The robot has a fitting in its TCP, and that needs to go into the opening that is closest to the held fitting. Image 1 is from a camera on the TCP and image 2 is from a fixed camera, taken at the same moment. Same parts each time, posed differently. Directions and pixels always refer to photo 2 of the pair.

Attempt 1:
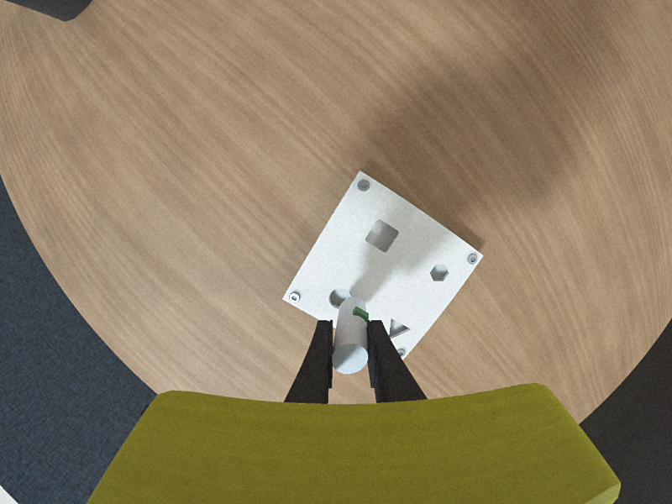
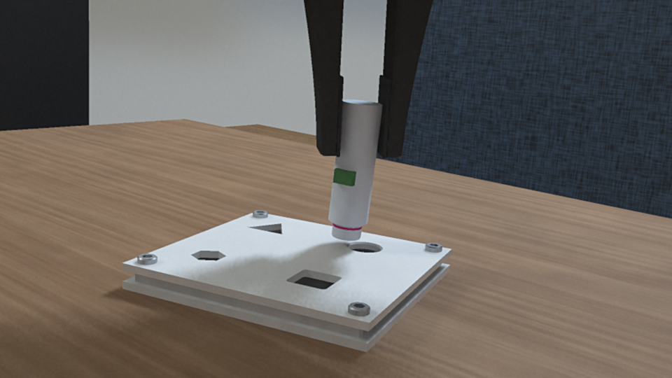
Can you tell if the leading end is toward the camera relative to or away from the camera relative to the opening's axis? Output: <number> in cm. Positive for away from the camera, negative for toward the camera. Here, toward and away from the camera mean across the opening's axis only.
+0.1

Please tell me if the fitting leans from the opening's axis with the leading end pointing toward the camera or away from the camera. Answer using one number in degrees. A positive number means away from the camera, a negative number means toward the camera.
0

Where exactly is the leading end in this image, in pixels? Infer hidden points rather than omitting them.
(346, 236)

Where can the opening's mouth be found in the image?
(364, 247)

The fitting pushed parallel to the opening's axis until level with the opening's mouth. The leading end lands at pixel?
(345, 244)

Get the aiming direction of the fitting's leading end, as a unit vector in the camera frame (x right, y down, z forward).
[-0.12, 0.97, 0.21]

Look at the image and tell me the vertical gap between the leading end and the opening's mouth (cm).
0.3 cm

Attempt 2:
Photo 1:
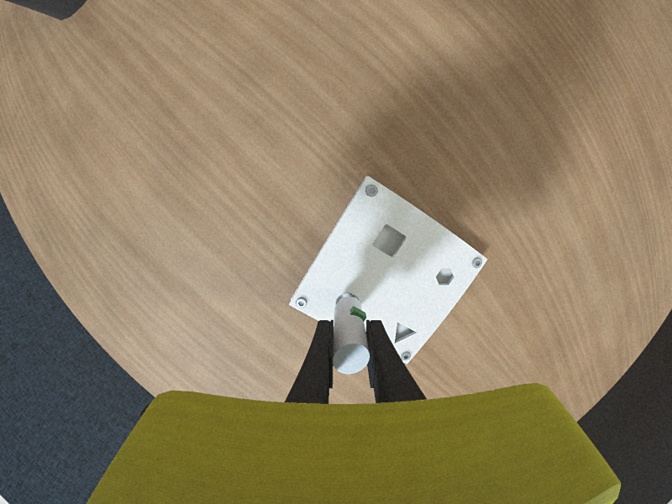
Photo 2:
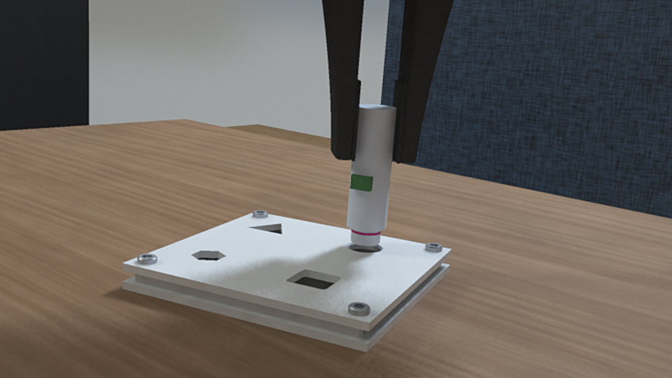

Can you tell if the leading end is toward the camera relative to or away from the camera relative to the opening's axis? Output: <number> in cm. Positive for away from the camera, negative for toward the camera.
0.0

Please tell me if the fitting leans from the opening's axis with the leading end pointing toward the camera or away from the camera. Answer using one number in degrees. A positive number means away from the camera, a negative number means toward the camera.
0

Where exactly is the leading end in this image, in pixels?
(365, 241)

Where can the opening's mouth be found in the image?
(364, 247)

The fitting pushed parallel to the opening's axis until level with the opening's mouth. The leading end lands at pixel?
(364, 247)

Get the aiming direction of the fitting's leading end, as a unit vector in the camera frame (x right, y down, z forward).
[-0.07, 0.97, 0.22]

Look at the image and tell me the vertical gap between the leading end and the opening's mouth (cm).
0.2 cm

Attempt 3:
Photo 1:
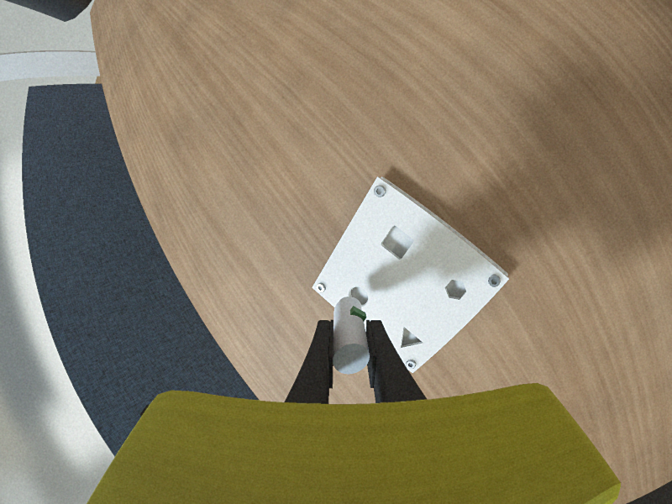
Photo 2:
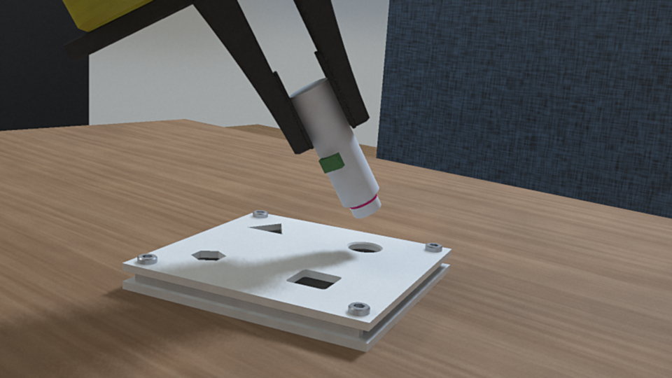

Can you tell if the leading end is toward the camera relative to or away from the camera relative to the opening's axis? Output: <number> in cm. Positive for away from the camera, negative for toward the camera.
-0.1

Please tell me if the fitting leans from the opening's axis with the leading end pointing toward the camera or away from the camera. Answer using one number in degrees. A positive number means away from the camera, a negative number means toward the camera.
+6

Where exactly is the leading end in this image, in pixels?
(367, 211)

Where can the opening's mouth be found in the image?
(364, 247)

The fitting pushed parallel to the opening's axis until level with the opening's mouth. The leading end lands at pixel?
(364, 247)

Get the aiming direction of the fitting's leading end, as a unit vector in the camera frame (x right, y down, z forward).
[0.43, 0.87, 0.26]

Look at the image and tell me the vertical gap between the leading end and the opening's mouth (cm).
1.4 cm

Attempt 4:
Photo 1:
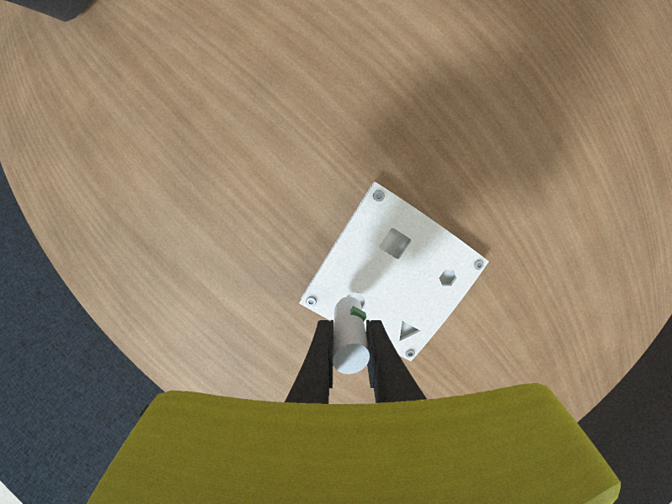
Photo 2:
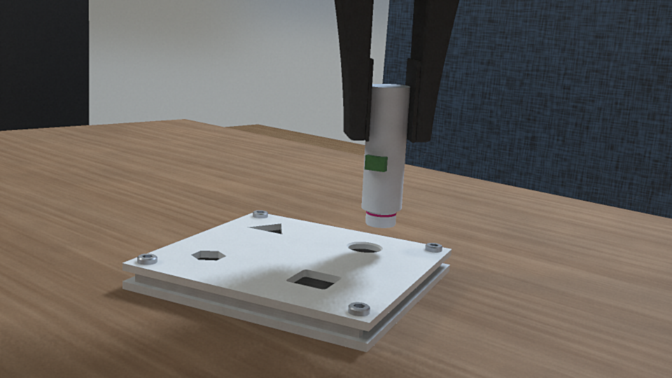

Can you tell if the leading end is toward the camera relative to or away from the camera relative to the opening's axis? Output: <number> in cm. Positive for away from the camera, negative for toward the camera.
-0.2

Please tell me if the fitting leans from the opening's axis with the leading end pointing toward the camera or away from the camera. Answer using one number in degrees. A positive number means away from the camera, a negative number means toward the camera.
0

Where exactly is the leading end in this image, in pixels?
(380, 224)

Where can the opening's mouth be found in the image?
(364, 247)

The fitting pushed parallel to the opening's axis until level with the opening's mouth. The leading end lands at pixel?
(378, 250)

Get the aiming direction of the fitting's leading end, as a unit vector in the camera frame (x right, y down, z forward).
[-0.05, 0.97, 0.22]

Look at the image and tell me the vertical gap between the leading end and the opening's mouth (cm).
1.0 cm

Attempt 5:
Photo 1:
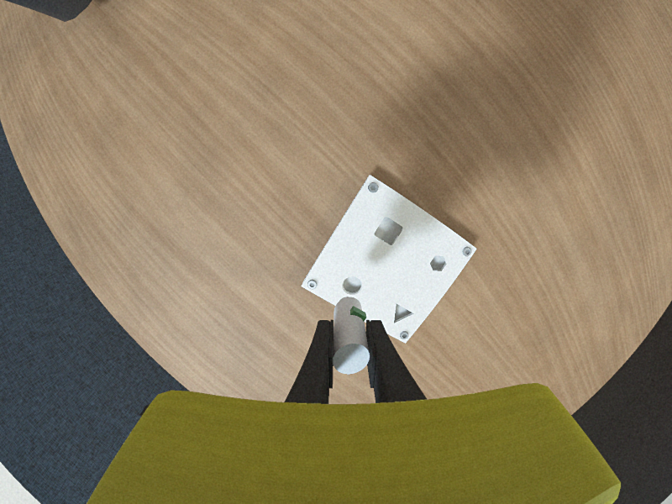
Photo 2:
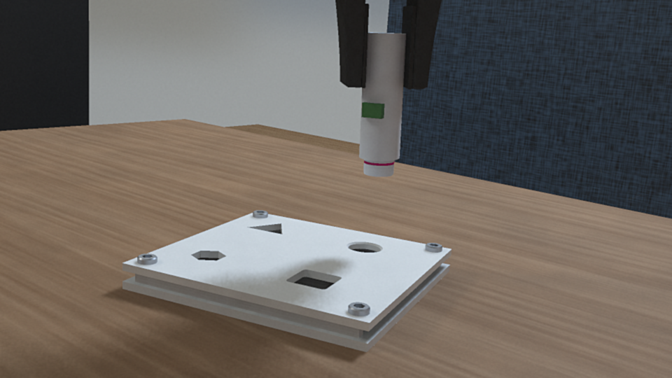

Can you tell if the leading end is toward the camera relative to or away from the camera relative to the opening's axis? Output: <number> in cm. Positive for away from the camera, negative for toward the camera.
+0.1

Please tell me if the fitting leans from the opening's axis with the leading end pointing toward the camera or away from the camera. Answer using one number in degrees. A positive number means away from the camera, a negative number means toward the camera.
0

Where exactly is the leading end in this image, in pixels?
(378, 173)

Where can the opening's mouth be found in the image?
(364, 247)

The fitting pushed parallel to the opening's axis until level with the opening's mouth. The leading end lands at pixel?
(372, 247)

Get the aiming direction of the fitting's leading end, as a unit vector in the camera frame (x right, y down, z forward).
[-0.03, 0.97, 0.22]

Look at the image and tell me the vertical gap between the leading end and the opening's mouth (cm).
2.8 cm
